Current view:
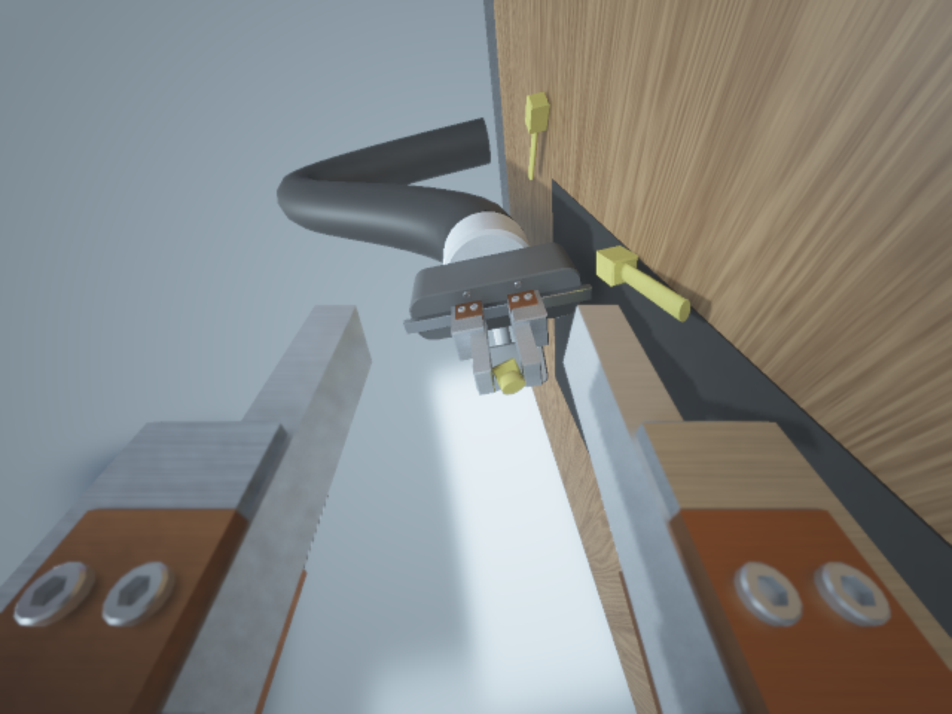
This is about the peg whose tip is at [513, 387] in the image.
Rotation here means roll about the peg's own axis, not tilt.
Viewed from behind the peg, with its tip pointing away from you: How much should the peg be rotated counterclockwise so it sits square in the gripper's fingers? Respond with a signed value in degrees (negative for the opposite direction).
+16
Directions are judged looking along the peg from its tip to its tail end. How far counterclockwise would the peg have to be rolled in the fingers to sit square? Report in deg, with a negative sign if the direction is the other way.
-16
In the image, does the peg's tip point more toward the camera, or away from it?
toward
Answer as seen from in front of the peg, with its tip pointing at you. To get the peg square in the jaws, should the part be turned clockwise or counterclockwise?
clockwise
